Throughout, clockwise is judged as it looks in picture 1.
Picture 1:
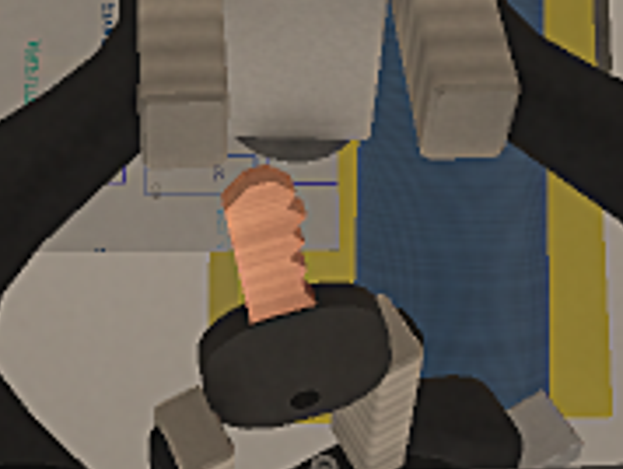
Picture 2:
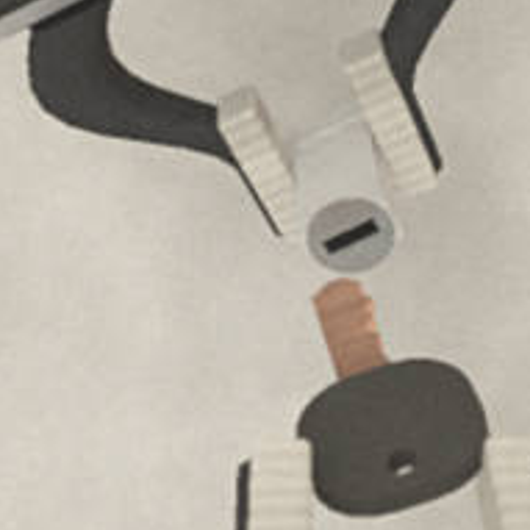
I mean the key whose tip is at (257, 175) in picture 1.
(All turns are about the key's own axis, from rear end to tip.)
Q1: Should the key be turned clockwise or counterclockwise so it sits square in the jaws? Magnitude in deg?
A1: Counterclockwise, 16°
